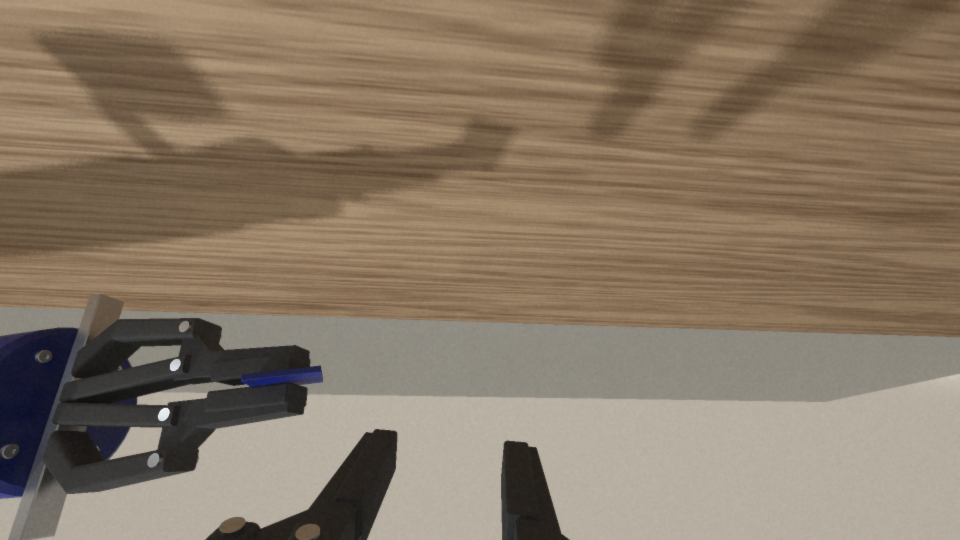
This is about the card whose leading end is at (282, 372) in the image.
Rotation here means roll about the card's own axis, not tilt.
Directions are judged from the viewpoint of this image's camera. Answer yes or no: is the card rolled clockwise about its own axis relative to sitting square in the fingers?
No
